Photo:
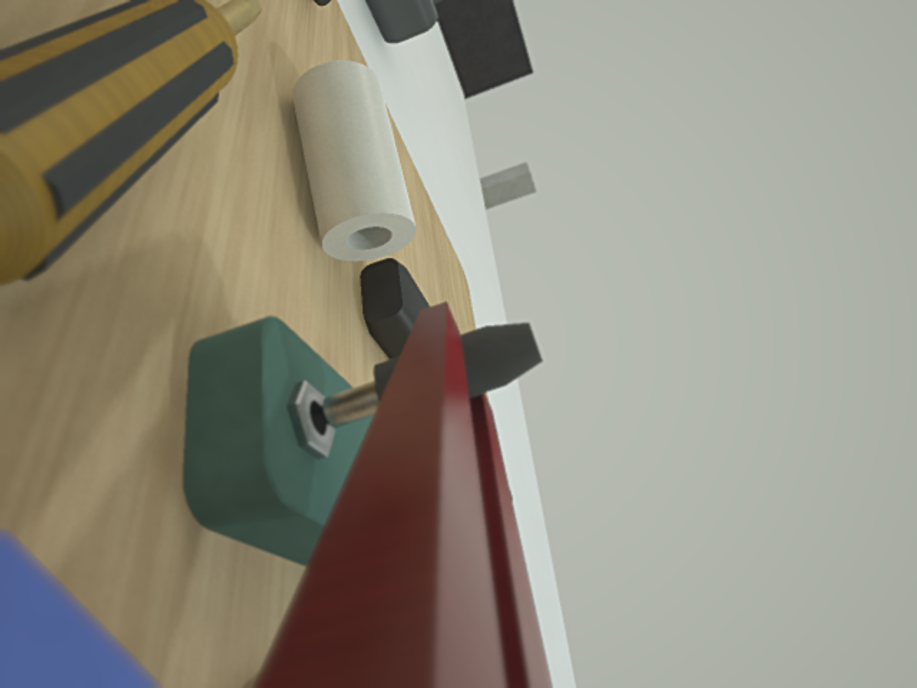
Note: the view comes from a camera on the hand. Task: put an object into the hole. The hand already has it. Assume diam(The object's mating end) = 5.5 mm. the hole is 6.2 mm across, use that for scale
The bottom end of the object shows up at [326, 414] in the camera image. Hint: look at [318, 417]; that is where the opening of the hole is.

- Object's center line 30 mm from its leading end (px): [492, 357]
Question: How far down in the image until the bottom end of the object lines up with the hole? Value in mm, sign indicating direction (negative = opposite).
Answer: 0
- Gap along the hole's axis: 0 mm
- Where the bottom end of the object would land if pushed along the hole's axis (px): [324, 415]
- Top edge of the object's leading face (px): [322, 403]
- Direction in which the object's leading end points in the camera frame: [-0.94, 0.33, 0.11]
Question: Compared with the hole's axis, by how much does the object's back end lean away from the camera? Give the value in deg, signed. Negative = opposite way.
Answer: 4
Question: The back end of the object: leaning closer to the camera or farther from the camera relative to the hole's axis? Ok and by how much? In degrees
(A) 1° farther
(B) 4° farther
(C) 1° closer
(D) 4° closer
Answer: B
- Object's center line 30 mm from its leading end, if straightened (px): [493, 363]
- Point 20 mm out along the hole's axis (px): [430, 383]
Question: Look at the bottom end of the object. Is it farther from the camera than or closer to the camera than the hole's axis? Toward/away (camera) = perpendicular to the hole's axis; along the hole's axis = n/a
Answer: Farther
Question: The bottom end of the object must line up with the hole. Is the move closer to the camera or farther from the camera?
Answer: Closer
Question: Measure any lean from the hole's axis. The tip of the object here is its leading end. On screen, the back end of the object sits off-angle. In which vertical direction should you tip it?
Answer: Down
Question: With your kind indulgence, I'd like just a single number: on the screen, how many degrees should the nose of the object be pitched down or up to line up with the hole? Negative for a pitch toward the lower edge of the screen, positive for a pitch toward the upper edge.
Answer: +2°
